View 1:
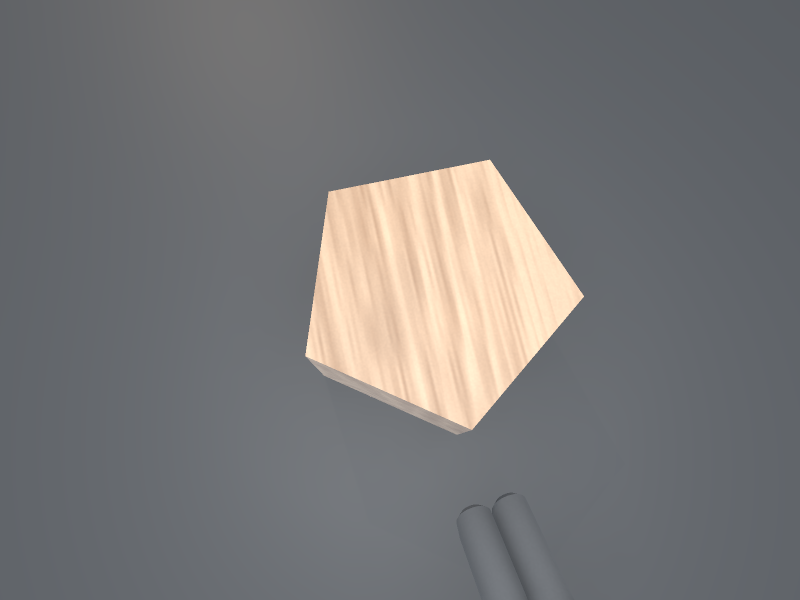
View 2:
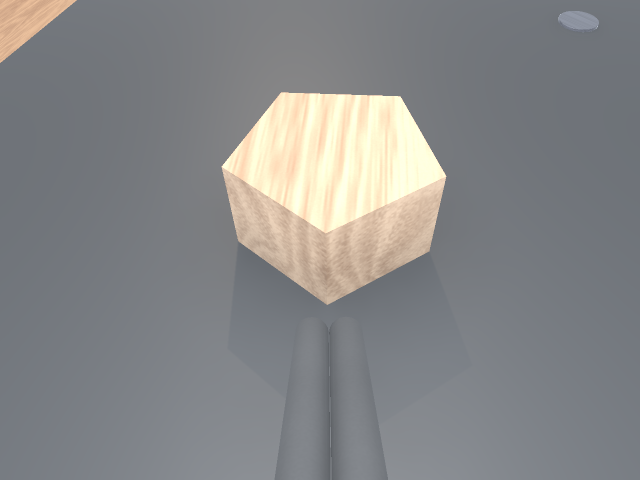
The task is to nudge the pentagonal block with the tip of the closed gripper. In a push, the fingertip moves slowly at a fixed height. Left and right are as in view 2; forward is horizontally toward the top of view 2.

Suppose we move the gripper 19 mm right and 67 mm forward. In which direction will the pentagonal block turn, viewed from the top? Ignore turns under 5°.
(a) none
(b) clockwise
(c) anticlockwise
c

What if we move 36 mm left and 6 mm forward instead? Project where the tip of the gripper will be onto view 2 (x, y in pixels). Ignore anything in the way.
(220, 327)

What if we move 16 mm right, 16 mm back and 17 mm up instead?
(385, 364)

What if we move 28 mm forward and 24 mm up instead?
(327, 232)

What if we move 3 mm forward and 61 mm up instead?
(327, 206)

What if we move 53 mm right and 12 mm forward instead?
(482, 308)

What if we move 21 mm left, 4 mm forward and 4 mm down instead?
(266, 338)
